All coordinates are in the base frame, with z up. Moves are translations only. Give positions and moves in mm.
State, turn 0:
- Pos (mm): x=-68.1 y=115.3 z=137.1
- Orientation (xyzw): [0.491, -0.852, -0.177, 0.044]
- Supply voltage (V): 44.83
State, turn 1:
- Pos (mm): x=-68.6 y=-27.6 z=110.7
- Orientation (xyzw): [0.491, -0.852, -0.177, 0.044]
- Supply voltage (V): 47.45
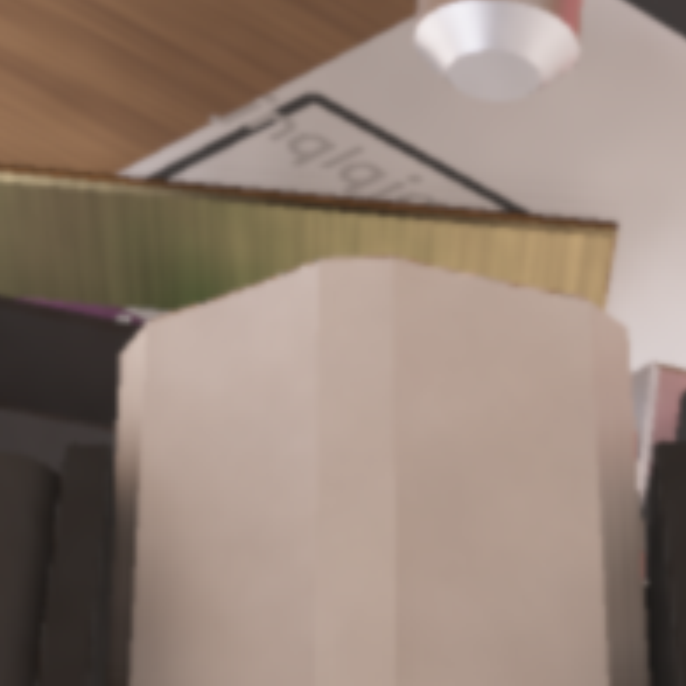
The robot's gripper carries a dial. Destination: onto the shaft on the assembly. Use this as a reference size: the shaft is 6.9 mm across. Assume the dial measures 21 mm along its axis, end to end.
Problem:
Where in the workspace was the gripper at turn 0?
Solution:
x=-68.1 y=115.3 z=137.1
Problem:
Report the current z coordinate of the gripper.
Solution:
110.7
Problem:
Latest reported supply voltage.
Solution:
47.45 V
